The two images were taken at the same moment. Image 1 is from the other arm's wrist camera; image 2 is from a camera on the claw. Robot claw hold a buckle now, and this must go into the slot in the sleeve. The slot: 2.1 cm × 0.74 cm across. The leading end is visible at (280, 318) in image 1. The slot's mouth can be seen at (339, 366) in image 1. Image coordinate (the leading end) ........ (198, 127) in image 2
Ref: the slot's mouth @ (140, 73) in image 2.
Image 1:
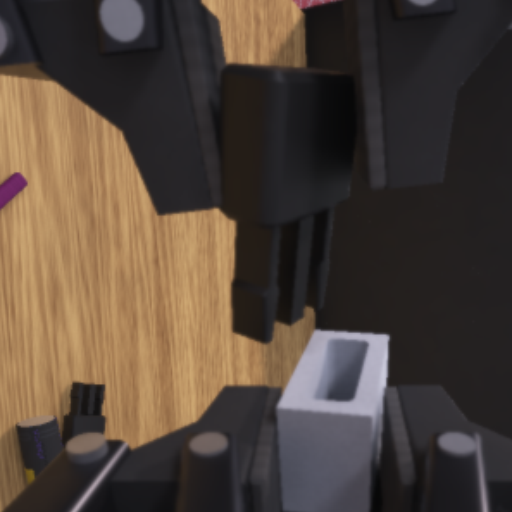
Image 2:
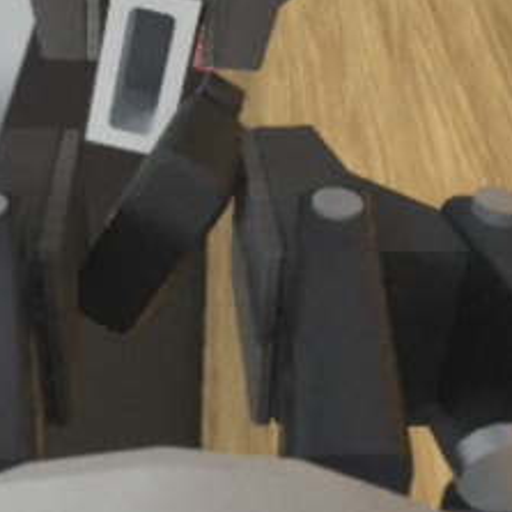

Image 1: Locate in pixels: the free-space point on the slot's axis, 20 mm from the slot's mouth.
(339, 241)
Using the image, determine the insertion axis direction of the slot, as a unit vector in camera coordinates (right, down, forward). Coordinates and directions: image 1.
[0.00, 0.89, 0.46]
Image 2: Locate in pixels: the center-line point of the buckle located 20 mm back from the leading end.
(172, 186)
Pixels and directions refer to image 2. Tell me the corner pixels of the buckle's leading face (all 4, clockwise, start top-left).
(210, 69), (247, 92), (186, 182), (152, 160)
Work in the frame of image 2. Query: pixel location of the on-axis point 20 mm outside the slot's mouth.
(122, 128)
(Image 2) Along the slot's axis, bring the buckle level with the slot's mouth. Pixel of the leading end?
(199, 111)
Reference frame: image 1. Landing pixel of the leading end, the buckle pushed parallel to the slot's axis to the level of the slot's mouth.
(282, 350)
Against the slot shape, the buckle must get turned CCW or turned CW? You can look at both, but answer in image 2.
CCW
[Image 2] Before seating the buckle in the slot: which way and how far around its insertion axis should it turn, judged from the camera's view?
counterclockwise 18°
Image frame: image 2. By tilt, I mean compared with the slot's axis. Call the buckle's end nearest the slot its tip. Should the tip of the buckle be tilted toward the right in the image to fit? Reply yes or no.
no
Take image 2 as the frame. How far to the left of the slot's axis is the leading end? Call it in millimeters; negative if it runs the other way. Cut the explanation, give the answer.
-10.4
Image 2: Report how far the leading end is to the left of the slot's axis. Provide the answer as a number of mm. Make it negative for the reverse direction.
-10.4
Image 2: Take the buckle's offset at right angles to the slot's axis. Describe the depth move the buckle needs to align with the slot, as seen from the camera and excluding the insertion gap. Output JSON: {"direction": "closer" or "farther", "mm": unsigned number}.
{"direction": "closer", "mm": 4.3}
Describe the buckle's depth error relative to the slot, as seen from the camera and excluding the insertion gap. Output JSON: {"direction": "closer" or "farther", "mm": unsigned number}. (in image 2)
{"direction": "farther", "mm": 4.3}
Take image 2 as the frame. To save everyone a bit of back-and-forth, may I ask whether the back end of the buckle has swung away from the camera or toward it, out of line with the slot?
Toward
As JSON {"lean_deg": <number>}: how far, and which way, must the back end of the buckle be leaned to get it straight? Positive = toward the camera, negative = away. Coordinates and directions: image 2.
{"lean_deg": -2}
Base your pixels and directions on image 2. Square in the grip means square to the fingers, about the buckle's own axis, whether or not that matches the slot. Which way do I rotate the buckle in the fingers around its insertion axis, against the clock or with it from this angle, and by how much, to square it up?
Against the clock, 30°
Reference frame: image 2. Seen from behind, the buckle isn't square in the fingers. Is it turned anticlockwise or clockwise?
clockwise
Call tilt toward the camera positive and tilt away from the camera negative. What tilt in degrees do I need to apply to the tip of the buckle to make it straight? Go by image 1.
+3°
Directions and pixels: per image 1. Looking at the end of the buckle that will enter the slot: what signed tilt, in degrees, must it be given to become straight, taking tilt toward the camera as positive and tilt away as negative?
3°
